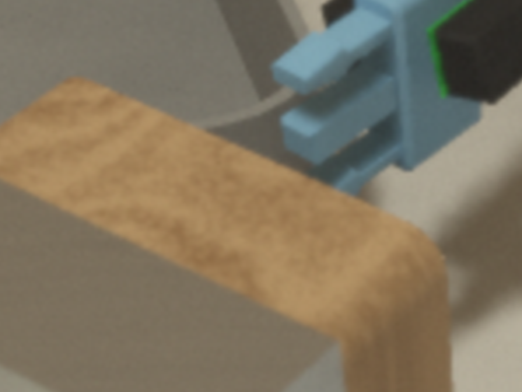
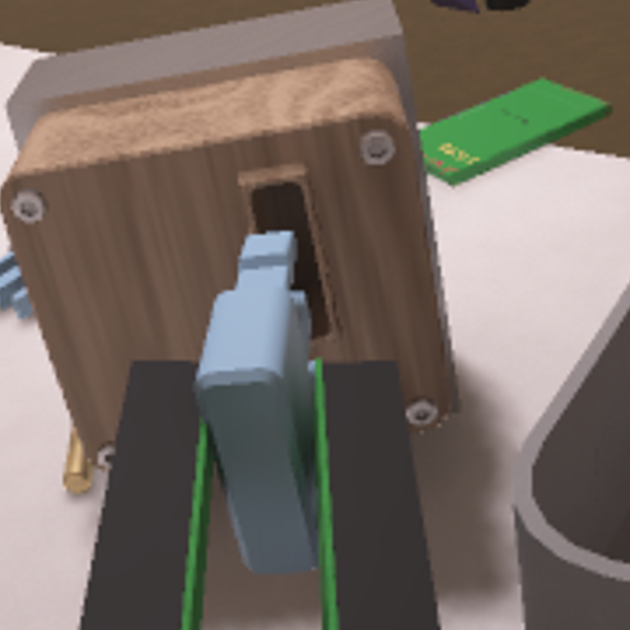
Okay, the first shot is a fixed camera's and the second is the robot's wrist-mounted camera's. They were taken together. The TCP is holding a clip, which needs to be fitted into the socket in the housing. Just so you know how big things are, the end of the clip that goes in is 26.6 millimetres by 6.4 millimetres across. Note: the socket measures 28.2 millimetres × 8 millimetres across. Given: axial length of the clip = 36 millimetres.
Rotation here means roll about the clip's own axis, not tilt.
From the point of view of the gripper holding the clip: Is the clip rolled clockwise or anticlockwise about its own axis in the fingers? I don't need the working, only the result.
anticlockwise
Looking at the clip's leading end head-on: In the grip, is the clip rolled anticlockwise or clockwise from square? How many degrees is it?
clockwise, 10 deg
